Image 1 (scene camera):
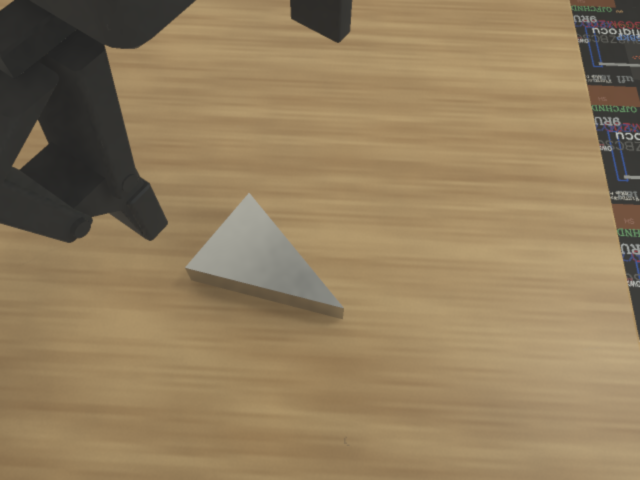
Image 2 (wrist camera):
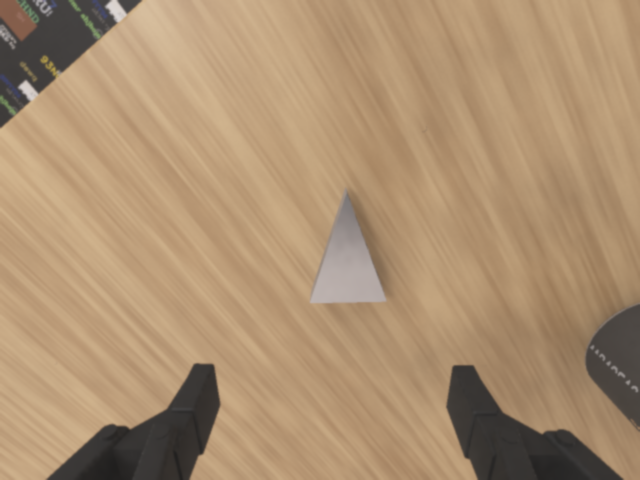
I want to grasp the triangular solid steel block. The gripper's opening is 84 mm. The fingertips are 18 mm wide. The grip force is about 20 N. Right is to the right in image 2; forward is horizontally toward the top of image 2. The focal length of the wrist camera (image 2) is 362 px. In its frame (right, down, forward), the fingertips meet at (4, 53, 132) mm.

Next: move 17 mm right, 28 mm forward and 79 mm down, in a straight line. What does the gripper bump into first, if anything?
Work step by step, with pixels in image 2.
Path of the gripper's tip: (332, 385) to (363, 234)
Height above the table: 94 mm to 15 mm
Nothing is in the way.
Answer: Nothing
